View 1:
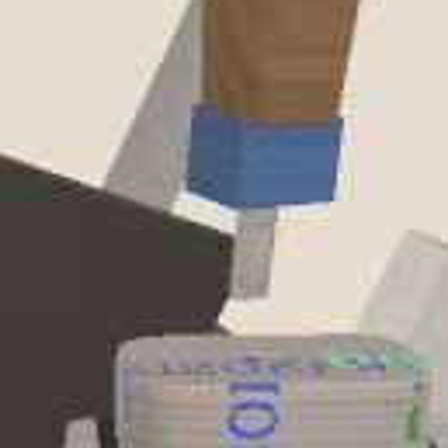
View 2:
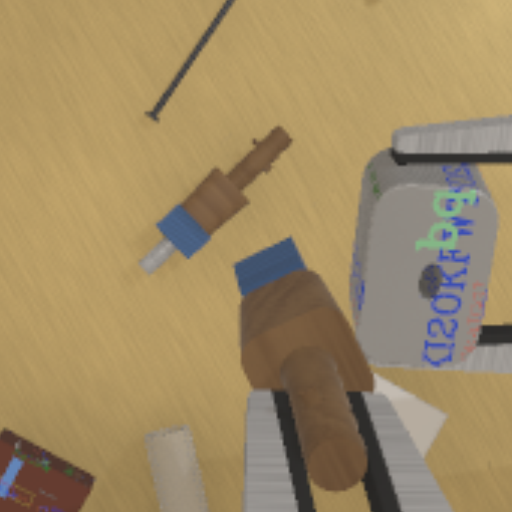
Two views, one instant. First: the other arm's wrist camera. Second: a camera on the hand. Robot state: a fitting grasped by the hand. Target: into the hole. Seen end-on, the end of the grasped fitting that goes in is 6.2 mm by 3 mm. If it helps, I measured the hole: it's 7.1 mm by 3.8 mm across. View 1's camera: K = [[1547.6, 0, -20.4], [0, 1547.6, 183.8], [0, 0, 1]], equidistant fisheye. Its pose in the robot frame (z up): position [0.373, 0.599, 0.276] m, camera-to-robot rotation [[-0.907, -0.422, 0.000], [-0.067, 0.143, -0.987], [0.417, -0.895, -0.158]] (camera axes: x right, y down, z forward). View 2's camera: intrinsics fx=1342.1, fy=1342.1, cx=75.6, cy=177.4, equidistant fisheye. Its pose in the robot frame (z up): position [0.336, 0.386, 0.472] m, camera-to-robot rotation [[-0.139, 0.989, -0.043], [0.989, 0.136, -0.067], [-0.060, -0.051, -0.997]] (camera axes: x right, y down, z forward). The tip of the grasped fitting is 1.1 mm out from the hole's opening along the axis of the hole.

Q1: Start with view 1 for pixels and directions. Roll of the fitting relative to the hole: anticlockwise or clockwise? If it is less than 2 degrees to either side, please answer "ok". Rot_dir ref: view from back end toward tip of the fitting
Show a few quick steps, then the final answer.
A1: Across its tip, its midline runs from (230, 298) to (266, 293)
Matched to the hole, that would run from (225, 294) to (271, 297)
So it's rolled about 30° anticlockwise
Final answer: anticlockwise
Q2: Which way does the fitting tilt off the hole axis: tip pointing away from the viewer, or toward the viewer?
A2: away
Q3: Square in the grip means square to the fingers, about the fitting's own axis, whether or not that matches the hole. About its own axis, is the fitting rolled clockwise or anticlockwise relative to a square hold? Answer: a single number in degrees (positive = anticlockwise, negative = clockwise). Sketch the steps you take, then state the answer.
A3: Across its tip, its midline runs from (230, 298) to (266, 293)
Square in the fingers, that would run from (225, 295) to (271, 297)
So it's rolled about 29° anticlockwise
Final answer: 29
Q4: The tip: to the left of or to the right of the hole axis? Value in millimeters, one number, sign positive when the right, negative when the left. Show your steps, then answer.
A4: Tip at (248, 296), hole at (269, 359)
Gap along the axis ≈ 1.1 mm
Pushed straight in, it lands at (248, 304)
Its miss has a component of 22.9 px to the left
Scale that way ≈ 8.31 px/mm
Offset = 22.9 / 8.31 = 2.8 mm
Final answer: -2.8
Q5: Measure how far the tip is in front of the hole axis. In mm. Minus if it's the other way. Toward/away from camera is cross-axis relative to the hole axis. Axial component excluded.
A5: -27.4
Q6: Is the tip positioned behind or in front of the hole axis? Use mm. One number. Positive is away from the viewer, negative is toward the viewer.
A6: 27.4
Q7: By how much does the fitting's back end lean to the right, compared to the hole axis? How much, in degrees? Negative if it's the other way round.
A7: 5
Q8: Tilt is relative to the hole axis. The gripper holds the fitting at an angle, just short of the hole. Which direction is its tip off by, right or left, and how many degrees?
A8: Left, 5 degrees
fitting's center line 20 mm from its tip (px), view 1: (265, 144)
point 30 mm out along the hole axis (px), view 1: (277, 89)
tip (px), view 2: (273, 262)
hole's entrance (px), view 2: (430, 282)
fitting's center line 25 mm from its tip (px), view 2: (292, 322)
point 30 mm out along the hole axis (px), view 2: (454, 369)
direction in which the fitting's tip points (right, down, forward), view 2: [0.02, -0.31, 0.95]
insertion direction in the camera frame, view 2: [0.11, -0.37, 0.92]
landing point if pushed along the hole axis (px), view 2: (273, 259)
